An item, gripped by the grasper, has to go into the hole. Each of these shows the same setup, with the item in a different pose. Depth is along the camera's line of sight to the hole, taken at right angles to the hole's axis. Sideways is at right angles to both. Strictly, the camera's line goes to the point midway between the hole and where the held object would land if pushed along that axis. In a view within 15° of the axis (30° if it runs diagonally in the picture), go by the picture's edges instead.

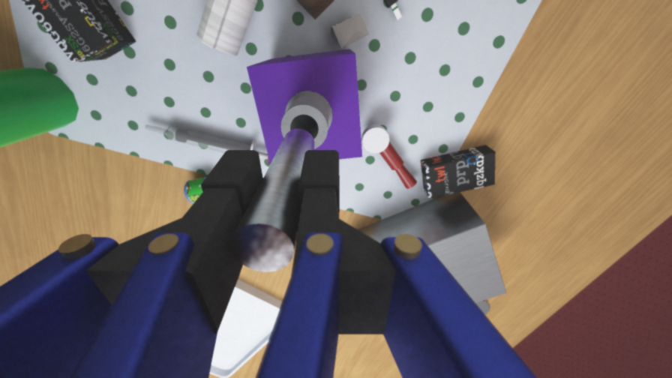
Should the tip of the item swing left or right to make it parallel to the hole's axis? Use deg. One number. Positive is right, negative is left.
0.0
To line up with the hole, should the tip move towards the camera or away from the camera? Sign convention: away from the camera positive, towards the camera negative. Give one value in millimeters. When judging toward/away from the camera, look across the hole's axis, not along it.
0.0
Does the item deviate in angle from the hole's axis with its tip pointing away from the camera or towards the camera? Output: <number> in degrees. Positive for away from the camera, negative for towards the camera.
0.0
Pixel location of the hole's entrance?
[304, 128]
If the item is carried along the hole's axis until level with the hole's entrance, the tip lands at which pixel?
[304, 128]
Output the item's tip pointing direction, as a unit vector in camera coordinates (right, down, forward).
[0.00, -0.48, 0.88]

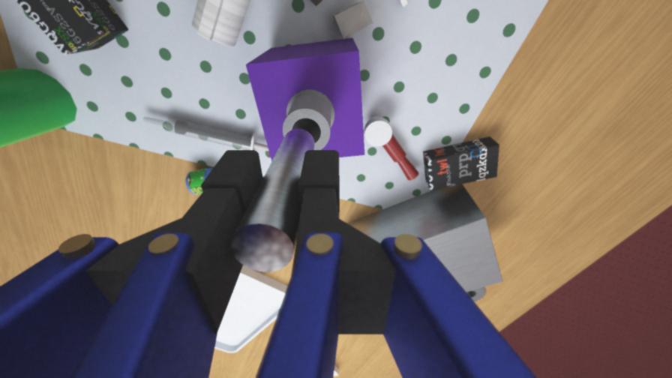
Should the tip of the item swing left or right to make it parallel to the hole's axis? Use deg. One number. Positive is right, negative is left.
-1.3
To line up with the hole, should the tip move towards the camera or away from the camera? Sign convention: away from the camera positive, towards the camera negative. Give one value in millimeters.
2.1
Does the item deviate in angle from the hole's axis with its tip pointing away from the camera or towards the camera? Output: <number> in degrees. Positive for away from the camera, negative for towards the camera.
4.9
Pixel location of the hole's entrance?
[306, 132]
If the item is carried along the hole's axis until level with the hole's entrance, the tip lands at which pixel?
[303, 127]
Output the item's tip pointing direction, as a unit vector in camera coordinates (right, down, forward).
[0.00, -0.48, 0.88]

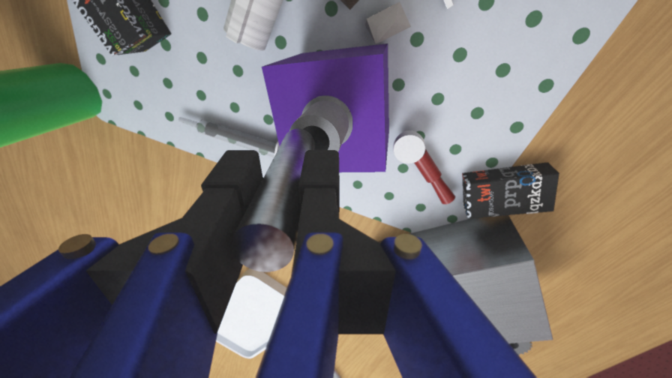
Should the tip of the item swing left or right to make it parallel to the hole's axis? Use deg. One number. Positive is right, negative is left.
10.9
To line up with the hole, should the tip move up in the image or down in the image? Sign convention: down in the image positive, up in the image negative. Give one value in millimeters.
0.3
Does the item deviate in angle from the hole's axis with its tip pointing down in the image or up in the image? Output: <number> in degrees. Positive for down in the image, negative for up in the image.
2.7
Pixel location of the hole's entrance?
[313, 141]
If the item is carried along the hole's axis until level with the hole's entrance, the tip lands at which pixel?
[302, 139]
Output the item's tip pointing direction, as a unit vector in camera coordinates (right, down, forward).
[0.00, -0.48, 0.88]

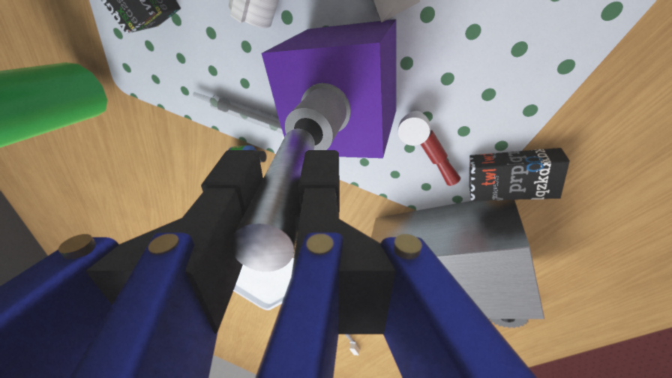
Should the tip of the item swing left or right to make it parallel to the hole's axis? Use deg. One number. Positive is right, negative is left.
6.2
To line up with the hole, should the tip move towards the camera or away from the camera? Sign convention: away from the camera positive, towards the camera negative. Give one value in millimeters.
0.2
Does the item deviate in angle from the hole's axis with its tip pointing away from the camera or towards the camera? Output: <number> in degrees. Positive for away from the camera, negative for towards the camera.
18.1
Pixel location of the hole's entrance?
[308, 132]
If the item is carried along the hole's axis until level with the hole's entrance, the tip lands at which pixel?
[308, 131]
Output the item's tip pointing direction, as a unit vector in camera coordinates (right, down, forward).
[0.00, -0.48, 0.88]

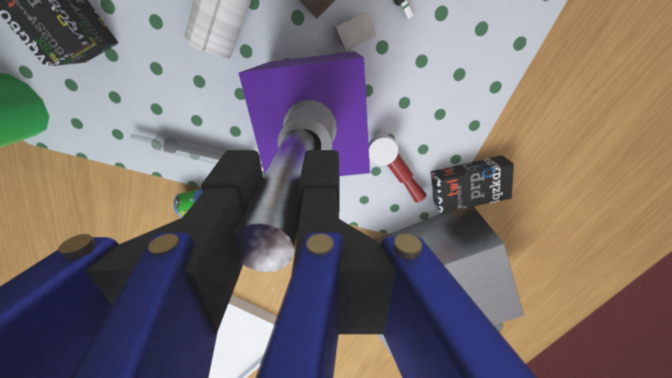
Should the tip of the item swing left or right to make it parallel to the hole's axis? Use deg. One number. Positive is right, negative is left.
0.0
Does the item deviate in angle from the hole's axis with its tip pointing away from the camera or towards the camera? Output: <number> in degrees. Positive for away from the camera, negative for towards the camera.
0.0
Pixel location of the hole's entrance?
[305, 145]
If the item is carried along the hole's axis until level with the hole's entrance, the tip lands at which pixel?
[299, 143]
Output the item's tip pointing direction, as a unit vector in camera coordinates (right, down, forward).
[0.00, -0.48, 0.88]

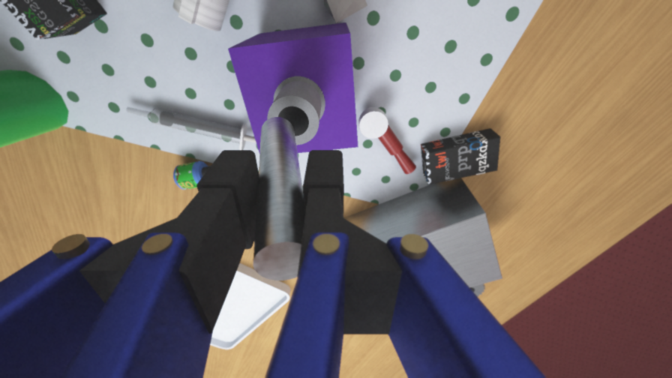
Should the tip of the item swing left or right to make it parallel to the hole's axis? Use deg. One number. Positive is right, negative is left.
10.8
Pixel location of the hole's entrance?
[293, 121]
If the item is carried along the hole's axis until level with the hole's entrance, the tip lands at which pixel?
[282, 120]
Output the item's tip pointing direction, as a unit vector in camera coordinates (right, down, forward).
[-0.18, -0.60, 0.78]

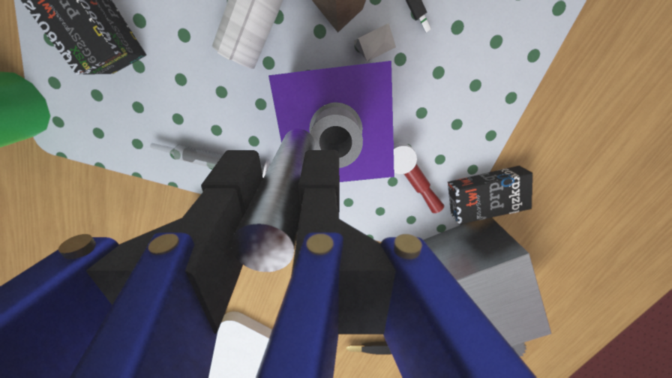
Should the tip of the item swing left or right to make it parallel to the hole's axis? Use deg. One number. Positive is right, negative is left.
0.2
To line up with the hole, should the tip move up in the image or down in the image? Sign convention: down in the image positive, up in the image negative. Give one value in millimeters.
-0.5
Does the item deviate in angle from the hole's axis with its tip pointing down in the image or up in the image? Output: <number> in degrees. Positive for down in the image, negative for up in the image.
-5.2
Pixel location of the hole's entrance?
[335, 142]
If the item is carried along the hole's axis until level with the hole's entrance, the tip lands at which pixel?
[299, 143]
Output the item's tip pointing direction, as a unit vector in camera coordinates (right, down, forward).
[0.00, -0.48, 0.88]

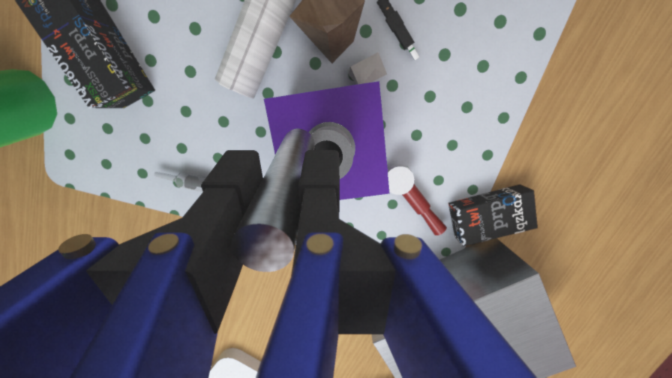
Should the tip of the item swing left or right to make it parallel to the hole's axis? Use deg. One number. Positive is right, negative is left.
1.2
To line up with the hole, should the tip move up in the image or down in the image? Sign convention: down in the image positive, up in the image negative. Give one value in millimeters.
5.8
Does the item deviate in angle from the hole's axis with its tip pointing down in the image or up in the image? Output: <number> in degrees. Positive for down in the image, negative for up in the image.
-12.6
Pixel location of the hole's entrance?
[326, 156]
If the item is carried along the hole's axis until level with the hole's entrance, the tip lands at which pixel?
[299, 143]
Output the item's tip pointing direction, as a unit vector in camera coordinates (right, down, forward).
[0.00, -0.48, 0.88]
